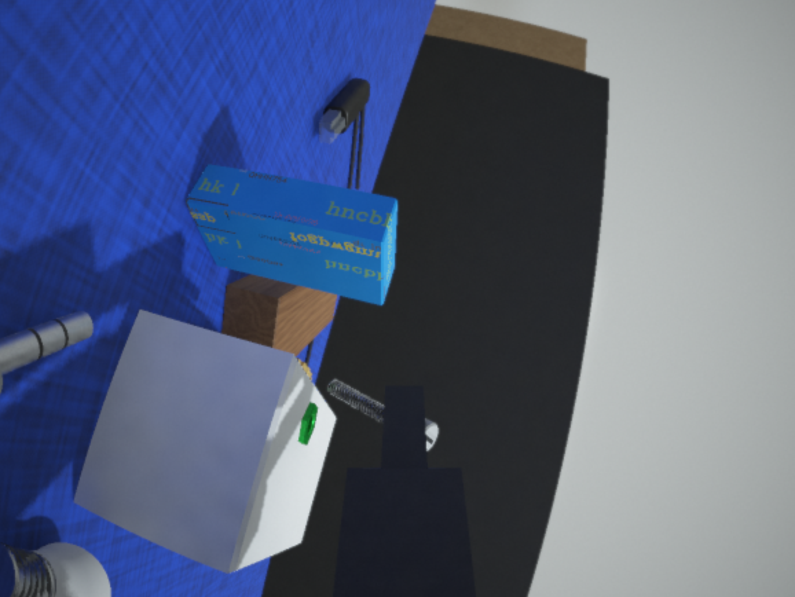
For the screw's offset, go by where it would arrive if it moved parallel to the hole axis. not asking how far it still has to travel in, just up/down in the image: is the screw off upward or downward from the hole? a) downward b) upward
b
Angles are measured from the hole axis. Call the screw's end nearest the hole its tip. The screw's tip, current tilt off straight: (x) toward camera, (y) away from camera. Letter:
y
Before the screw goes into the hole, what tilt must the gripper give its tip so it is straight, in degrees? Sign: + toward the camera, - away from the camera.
+28°
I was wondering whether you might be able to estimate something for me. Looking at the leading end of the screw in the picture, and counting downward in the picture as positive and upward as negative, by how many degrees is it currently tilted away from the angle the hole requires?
-13°
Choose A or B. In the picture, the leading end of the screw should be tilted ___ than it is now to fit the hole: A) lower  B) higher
A
